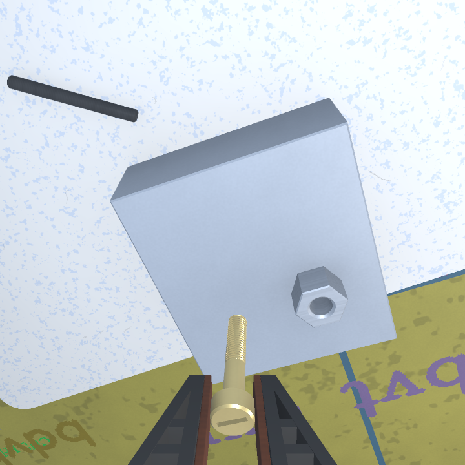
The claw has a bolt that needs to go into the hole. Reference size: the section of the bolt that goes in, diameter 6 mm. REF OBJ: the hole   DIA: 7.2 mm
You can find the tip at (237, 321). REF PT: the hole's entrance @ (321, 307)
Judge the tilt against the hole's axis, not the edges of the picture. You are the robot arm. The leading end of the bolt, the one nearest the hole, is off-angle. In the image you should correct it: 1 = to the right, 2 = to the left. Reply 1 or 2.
2
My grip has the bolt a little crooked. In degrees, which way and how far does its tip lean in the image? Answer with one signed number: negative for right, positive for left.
-2.5°
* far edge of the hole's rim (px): (322, 316)
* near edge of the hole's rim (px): (320, 298)
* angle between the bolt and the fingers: 18.2 degrees
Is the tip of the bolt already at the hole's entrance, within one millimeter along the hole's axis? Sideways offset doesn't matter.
yes
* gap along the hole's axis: 0.3 mm
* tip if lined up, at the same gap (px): (321, 308)
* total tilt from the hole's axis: 2.8 degrees
